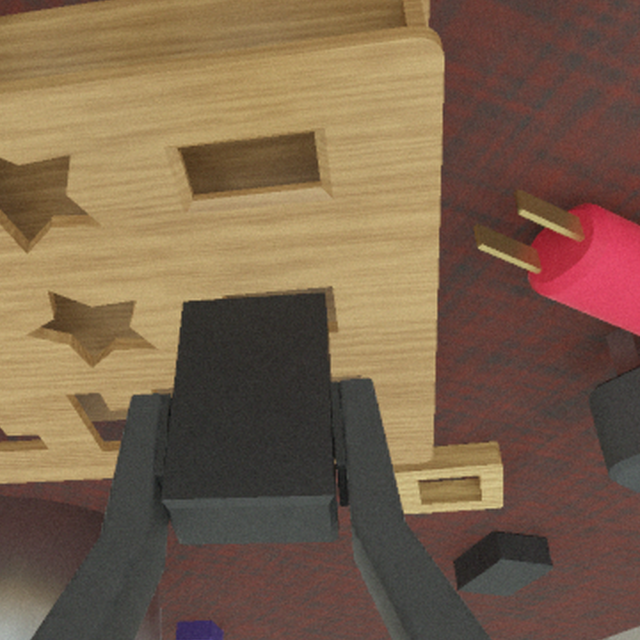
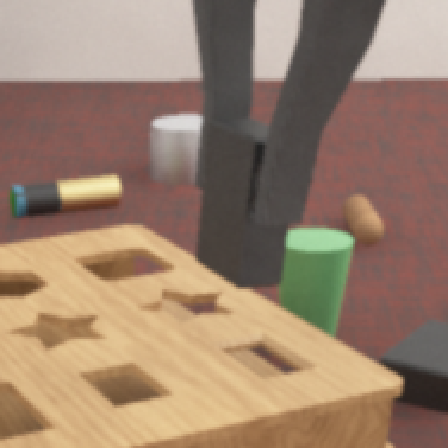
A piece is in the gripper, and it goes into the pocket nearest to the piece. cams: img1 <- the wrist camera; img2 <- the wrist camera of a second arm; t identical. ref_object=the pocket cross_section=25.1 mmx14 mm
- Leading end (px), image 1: (257, 318)
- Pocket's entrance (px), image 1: (250, 174)
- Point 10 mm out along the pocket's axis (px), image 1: (249, 213)
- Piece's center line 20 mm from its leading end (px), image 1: (255, 412)
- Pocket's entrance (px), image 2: (263, 354)
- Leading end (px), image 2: (236, 274)
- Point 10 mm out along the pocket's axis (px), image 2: (265, 322)
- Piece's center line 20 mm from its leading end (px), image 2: (245, 202)
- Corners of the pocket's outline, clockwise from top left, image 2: (219, 344), (260, 335), (308, 366), (265, 375)
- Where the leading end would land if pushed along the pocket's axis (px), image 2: (232, 361)
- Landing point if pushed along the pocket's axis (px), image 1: (259, 211)

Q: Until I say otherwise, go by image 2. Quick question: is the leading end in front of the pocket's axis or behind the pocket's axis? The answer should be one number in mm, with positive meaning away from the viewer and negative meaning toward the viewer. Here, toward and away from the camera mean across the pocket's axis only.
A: -5.6

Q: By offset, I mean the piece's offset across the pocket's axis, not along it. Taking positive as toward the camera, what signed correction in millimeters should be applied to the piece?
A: -5.6 mm

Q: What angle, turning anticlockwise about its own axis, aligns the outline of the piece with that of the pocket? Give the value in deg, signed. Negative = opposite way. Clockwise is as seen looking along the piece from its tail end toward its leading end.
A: +2

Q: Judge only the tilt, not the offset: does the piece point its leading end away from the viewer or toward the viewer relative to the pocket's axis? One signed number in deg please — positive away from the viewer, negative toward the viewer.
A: -2

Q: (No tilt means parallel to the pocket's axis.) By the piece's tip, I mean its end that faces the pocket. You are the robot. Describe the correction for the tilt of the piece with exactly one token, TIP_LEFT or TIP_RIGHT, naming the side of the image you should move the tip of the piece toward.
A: TIP_RIGHT

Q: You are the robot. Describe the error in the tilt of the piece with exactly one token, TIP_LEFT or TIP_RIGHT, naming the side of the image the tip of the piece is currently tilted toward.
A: TIP_LEFT
